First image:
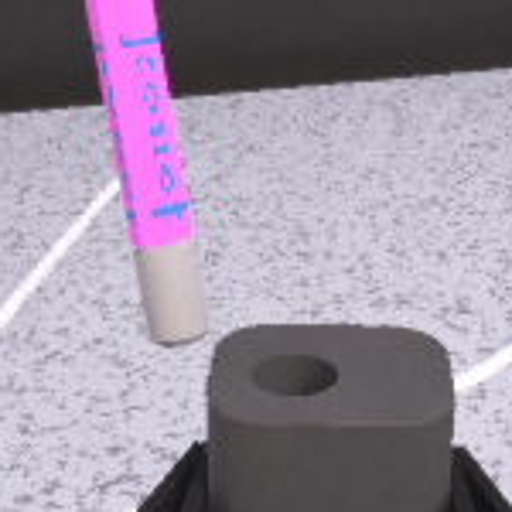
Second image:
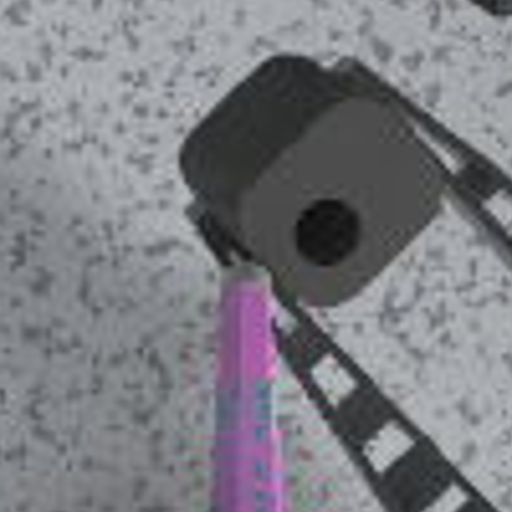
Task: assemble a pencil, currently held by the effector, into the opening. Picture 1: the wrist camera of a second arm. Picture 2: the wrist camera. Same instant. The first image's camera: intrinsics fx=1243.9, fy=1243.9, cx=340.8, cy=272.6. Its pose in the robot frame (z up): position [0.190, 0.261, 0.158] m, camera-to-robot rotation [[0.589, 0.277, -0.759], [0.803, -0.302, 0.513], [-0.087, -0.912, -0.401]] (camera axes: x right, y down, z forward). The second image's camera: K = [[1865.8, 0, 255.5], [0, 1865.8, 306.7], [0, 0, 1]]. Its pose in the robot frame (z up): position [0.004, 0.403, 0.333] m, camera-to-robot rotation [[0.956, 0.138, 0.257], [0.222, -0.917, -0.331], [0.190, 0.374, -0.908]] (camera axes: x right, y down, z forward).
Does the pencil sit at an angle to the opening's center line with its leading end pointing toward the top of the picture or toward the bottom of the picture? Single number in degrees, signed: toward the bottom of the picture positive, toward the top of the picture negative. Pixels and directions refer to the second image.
2
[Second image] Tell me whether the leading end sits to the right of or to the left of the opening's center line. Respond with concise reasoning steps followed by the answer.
Leading end at (245, 284), opening at (327, 232)
Gap along the axis ≈ 2.1 mm
Pushed straight in, it lands at (241, 280)
Its miss has a component of 86.1 px left
Scale that way ≈ 6.77 px/mm
Offset = 86.1 / 6.77 = 12.7 mm
=> left
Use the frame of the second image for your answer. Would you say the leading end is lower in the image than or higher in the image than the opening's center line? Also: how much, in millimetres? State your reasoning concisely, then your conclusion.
Leading end at (245, 284), opening at (327, 232)
Gap along the axis ≈ 2.1 mm
Pushed straight in, it lands at (241, 280)
Its miss has a component of 40.6 px toward the bottom of the picture
Scale that way ≈ 6.74 px/mm
Offset = 40.6 / 6.74 = 6.0 mm
=> 6.0 mm lower
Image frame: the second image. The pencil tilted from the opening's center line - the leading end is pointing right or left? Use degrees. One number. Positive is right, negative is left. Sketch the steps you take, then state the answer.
Leading end at (245, 284)
50 mm back along its center line: (246, 398)
If it were straight, that would be at (360, 410)
The difference has a component of 110.0 px left
At about 8.32 px/mm, that's 110.0 / 8.32 = 13.2 mm
Its rear end leans asin(13.2 / 50) = 15° that way, so its leading end points right
=> 15
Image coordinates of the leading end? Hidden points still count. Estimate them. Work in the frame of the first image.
(180, 340)
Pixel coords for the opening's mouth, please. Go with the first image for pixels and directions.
(294, 374)
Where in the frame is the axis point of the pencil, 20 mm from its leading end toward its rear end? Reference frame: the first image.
(150, 173)
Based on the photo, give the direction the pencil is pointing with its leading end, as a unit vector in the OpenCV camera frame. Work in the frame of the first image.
[0.15, 0.97, 0.20]
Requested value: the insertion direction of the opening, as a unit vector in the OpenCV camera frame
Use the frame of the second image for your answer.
[-0.27, -0.30, 0.91]
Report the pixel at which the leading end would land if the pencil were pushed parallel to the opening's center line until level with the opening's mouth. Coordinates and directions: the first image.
(181, 356)
